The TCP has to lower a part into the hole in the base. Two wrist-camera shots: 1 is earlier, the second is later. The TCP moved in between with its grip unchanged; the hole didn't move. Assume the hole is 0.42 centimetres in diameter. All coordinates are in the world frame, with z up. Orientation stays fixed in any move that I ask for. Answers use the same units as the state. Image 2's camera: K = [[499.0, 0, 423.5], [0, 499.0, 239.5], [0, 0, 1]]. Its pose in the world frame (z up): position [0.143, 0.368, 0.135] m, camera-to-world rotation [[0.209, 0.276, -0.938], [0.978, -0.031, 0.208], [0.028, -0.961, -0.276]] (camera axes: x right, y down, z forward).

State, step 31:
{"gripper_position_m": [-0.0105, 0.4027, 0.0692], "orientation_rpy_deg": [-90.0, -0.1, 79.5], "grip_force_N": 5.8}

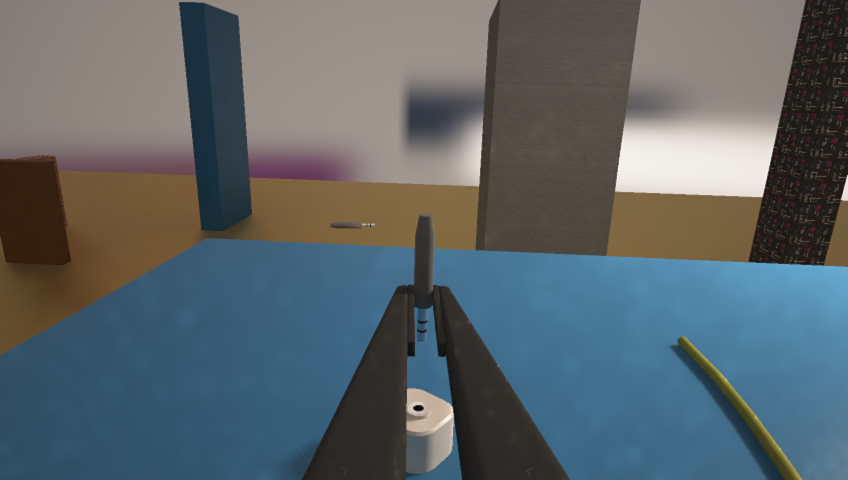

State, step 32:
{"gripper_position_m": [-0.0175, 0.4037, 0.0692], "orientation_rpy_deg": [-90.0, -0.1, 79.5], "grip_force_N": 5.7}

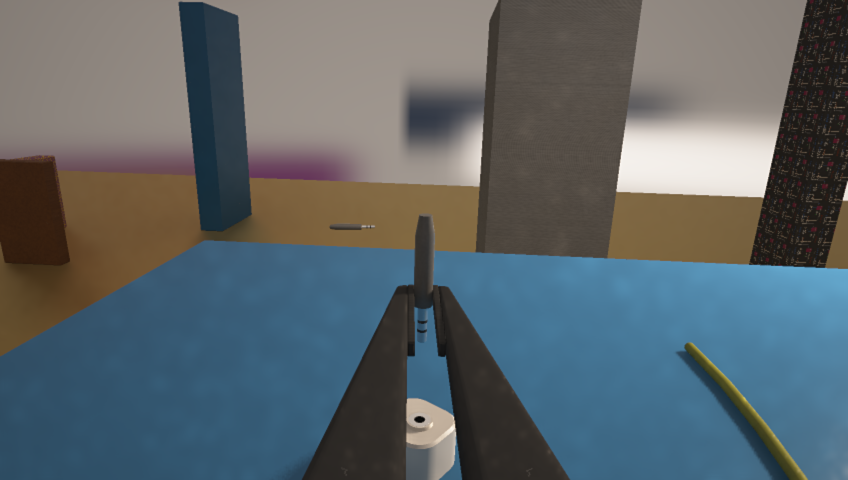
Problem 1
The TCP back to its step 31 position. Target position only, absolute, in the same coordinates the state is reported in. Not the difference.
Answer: [-0.0105, 0.4027, 0.0692]
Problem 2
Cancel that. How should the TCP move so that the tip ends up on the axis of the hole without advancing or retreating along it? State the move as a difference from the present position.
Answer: [0.0001, 0.0001, 0.0000]
